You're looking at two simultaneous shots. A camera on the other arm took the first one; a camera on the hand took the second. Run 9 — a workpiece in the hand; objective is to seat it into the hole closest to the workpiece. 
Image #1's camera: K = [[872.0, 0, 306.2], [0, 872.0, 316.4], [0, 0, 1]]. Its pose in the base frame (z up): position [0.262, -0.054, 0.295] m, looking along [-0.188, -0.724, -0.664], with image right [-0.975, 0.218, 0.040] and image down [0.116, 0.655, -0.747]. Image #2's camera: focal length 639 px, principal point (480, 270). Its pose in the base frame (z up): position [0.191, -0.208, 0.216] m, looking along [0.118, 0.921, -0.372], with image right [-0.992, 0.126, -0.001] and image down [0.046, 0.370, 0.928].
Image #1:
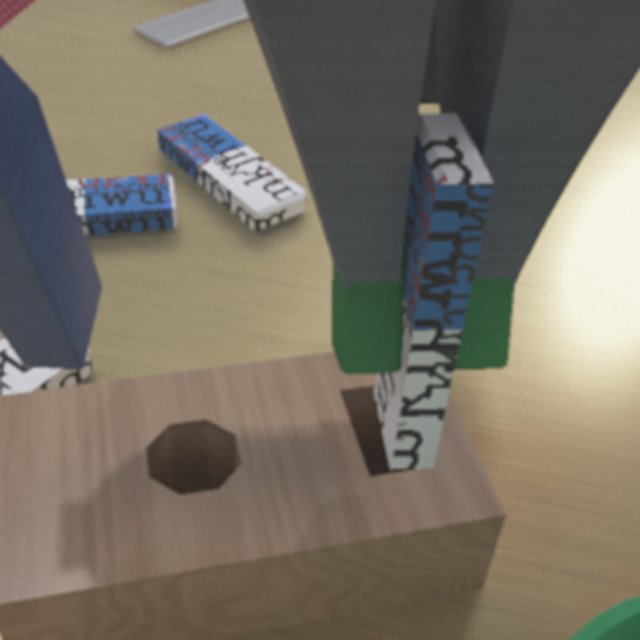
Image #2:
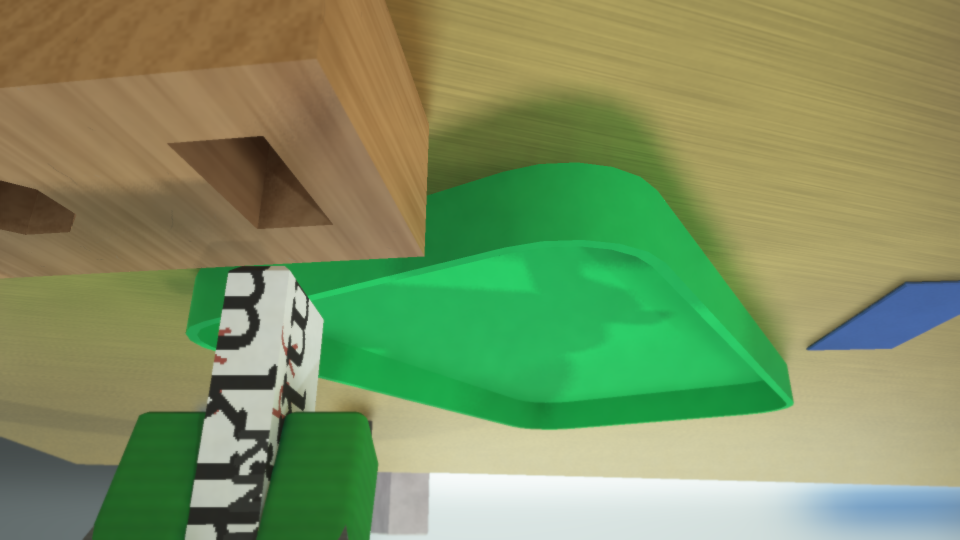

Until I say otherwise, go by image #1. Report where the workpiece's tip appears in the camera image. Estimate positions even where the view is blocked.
(401, 433)
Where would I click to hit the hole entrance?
(381, 427)
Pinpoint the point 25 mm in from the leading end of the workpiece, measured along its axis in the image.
(422, 311)
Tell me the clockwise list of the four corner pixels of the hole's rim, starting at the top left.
(339, 390), (392, 382), (428, 467), (369, 476)
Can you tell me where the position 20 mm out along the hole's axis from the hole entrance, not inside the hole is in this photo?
(394, 343)
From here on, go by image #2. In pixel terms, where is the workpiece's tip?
(281, 290)
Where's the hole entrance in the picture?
(259, 188)
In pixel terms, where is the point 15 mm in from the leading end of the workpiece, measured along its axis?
(265, 416)
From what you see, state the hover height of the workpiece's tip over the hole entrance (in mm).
8.8 mm
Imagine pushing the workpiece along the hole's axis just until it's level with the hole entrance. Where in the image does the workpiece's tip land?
(289, 224)
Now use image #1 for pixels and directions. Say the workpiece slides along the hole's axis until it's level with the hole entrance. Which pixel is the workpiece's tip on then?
(395, 468)
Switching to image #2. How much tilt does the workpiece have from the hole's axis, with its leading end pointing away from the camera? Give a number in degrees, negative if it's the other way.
2
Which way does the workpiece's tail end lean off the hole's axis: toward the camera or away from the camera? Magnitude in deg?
toward, 2 degrees
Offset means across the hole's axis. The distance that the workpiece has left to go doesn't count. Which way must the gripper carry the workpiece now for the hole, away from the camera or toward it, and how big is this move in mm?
Toward the camera, 8.2 mm.
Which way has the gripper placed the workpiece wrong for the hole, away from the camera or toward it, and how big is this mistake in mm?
Away from the camera, 8.2 mm.
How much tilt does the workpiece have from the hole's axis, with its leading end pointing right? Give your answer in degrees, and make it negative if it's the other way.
0
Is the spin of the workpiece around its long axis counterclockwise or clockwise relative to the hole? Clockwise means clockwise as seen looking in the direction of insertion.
clockwise
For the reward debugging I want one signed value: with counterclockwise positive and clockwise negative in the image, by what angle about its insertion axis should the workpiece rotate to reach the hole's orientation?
8°
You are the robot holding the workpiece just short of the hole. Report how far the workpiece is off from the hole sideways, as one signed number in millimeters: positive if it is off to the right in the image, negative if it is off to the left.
+3.9 mm
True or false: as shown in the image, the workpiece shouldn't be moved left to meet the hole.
False
